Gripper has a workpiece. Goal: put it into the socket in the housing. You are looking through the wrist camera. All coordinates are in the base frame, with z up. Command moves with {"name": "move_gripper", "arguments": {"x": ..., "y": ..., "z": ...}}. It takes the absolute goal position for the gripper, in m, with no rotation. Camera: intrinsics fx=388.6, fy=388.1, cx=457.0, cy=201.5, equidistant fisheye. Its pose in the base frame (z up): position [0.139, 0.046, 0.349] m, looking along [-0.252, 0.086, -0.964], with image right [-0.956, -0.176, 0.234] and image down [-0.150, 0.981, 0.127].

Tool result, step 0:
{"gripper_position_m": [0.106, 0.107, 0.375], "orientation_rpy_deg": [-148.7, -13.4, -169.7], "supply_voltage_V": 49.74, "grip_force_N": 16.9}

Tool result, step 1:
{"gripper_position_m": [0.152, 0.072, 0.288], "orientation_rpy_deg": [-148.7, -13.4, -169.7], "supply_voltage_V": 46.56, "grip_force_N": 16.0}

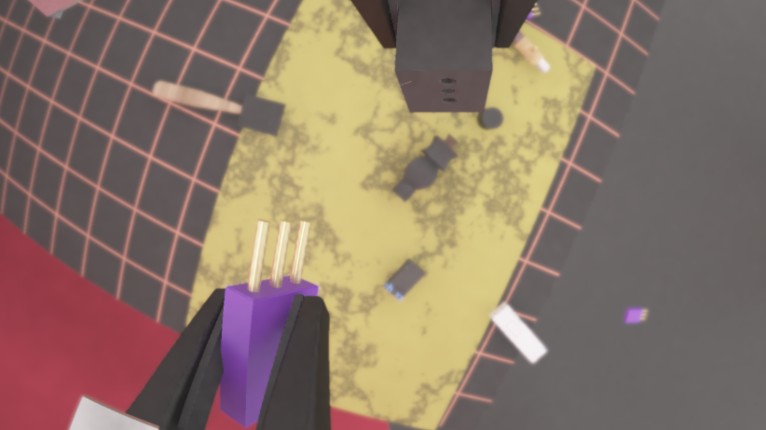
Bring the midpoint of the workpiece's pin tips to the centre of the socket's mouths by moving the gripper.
{"name": "move_gripper", "arguments": {"x": 0.127, "y": 0.045, "z": 0.271}}
